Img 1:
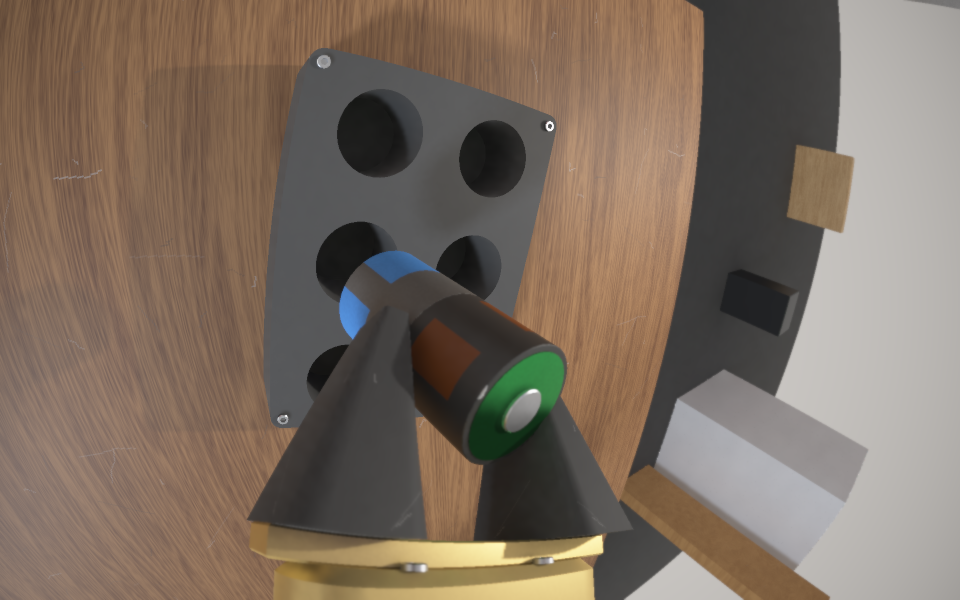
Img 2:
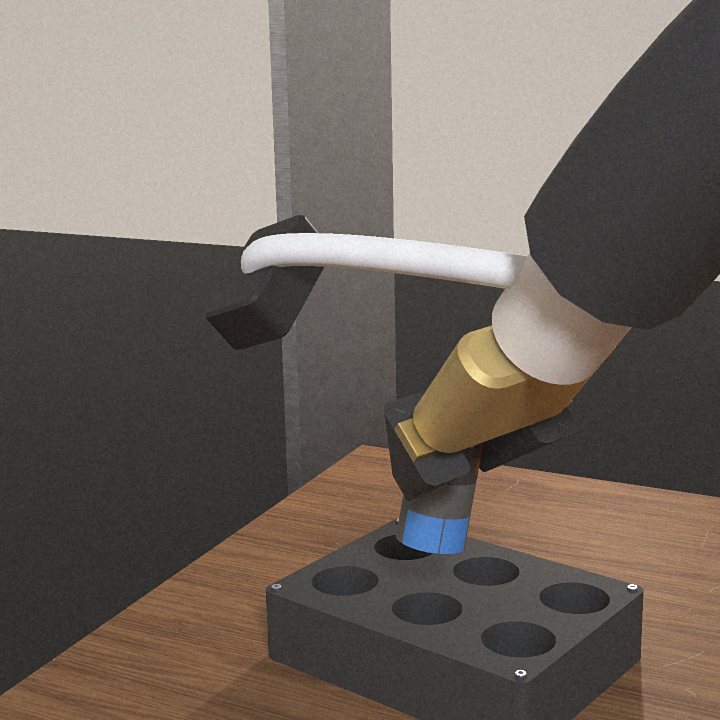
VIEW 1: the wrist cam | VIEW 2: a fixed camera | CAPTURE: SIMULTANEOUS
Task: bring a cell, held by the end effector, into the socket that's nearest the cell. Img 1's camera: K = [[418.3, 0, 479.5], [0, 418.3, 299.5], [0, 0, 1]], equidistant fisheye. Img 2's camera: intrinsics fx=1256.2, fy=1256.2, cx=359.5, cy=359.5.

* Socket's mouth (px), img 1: [358, 264]
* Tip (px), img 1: [385, 299]
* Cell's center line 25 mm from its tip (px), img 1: [429, 335]
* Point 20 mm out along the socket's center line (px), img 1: [372, 279]
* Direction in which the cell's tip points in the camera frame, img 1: [-0.64, -0.41, 0.65]
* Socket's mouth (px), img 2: [427, 608]
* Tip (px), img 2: [430, 542]
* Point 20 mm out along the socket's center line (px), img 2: [426, 570]
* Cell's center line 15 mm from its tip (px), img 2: [435, 512]
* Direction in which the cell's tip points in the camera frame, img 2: [-0.16, 0.97, 0.17]
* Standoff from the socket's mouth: 35 mm
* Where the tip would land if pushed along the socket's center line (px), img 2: [430, 609]
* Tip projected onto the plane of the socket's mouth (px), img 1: [357, 269]
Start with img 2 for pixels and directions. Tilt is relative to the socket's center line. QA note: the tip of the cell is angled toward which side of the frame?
Left
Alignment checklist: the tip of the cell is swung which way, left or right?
left
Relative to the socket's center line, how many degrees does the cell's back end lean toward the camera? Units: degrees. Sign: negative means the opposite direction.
-6
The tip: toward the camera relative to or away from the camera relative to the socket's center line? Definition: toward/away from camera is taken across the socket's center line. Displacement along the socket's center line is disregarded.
Toward
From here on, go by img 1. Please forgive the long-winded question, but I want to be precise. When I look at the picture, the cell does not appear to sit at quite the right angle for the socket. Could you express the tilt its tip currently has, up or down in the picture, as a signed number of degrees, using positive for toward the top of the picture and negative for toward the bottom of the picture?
+7°
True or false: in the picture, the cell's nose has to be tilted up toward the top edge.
False
